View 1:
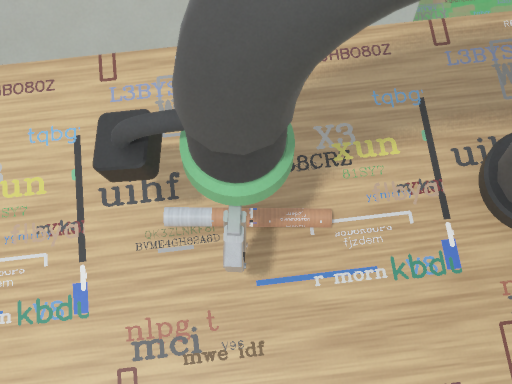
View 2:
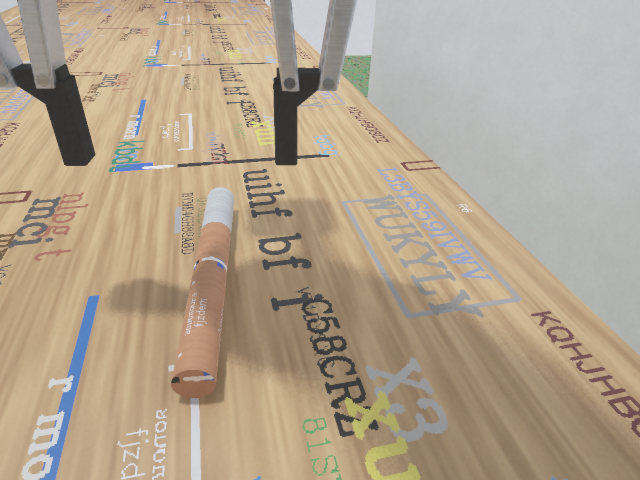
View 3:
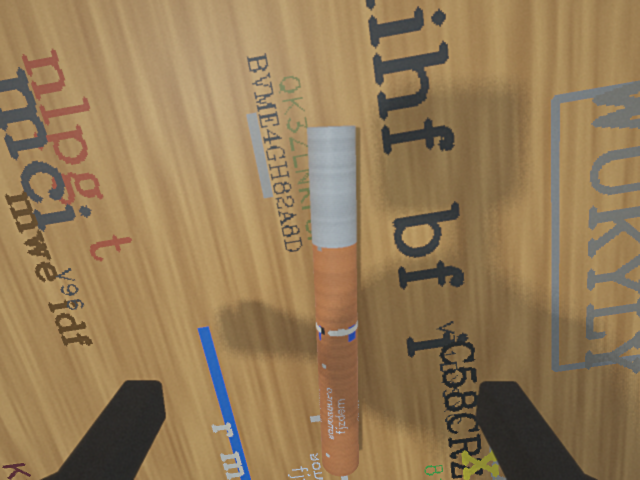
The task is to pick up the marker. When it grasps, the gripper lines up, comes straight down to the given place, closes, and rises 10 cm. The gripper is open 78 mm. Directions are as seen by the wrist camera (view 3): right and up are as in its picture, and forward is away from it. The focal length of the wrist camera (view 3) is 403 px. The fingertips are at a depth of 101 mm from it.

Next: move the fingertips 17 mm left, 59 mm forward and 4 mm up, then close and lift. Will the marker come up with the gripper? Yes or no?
Yes
